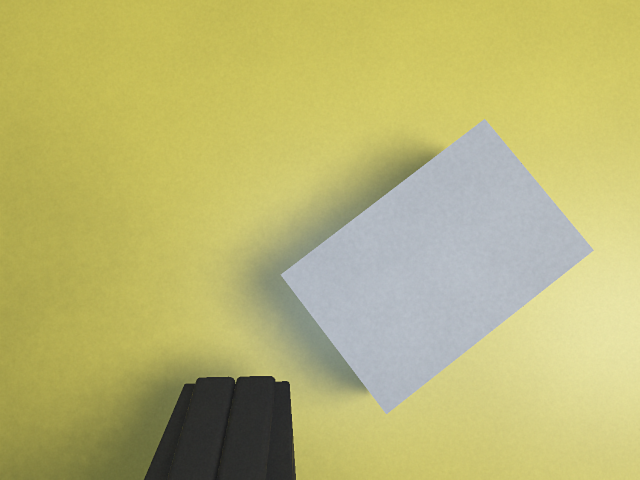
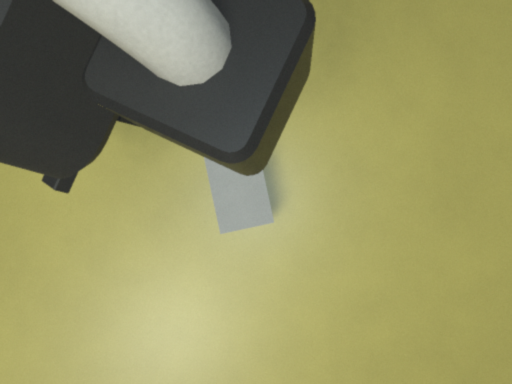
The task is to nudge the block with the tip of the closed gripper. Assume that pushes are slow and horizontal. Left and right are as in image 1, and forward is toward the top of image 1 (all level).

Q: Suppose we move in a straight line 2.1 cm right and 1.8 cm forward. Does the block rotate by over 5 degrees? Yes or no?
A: No
